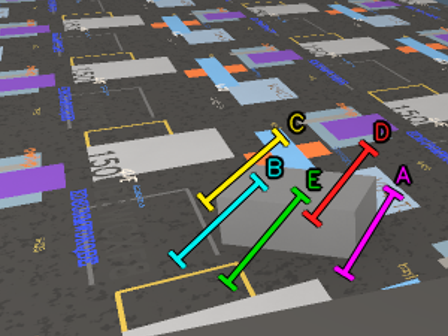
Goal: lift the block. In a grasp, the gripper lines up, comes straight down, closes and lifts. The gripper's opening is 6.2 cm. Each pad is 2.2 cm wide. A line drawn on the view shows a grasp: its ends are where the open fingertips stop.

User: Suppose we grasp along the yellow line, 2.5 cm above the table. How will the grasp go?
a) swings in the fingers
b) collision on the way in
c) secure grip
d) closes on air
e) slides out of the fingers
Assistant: d
